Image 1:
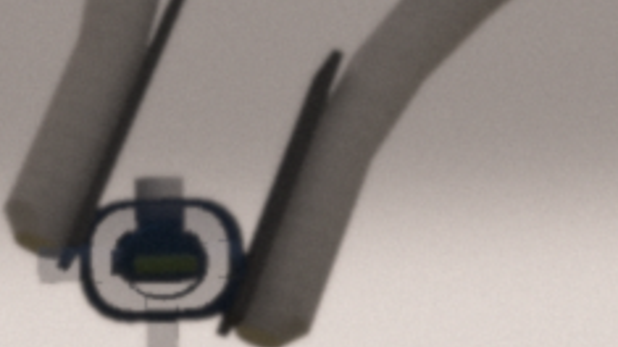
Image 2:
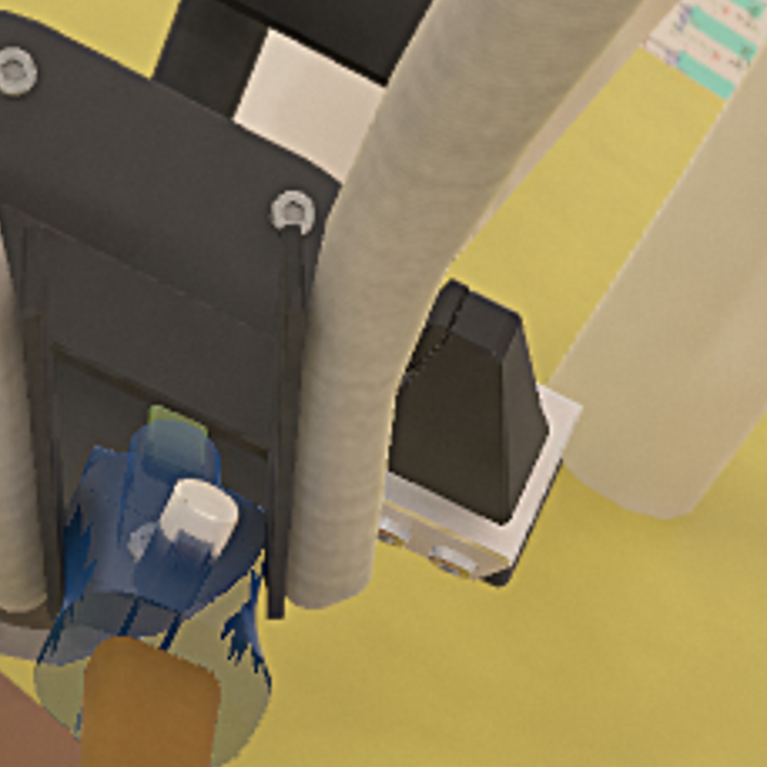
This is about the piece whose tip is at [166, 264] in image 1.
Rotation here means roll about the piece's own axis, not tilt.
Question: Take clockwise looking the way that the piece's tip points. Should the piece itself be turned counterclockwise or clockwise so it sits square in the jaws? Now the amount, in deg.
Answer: counterclockwise, 25°
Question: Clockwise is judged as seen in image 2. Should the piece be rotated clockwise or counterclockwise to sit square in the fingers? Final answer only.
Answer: counterclockwise
